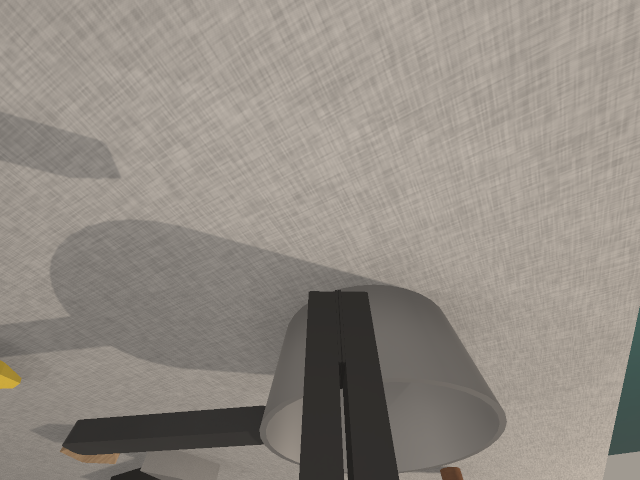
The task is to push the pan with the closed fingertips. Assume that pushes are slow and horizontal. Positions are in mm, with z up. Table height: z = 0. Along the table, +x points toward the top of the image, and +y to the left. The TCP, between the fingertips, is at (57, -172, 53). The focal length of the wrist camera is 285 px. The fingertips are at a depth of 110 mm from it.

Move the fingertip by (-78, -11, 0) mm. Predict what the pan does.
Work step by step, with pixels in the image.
The push goes from (337, 304) to (352, 398).
In the image, it goes mostly down.
The center of mass is at (356, 374). Projected to the push's height, it's at (360, 419).
The push's line passes through the center of mass.
Pushing down, through the center of mass, slides it with almost no turn.
Answer: It slides along with almost no turn.
